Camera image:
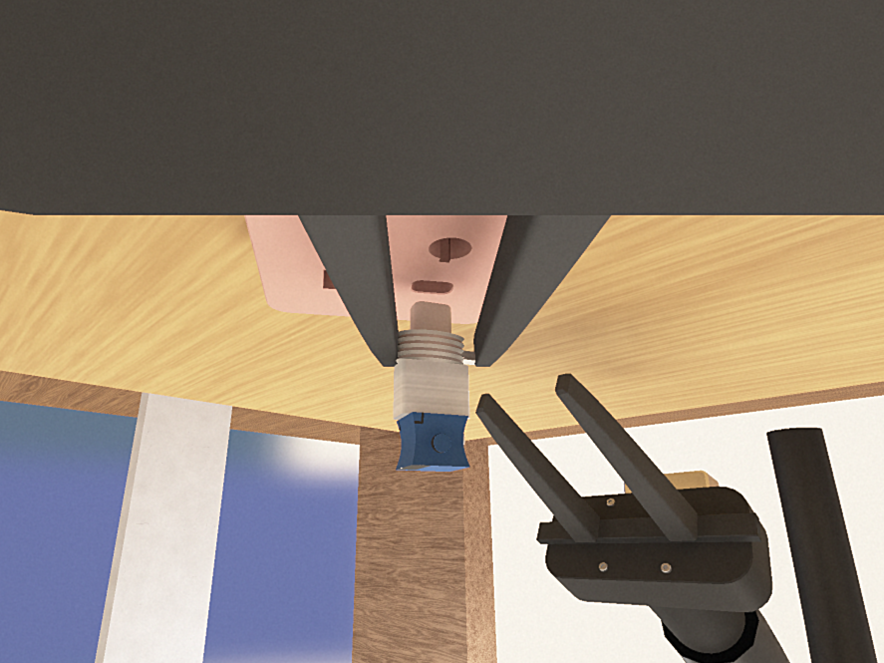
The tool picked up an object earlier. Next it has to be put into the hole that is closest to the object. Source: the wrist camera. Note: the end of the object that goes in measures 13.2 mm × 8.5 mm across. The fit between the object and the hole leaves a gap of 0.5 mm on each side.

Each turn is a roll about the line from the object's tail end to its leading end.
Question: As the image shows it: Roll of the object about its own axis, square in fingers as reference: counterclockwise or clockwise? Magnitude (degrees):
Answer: Clockwise, 20 degrees
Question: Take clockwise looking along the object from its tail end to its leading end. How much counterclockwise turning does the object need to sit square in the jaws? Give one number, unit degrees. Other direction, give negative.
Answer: 20
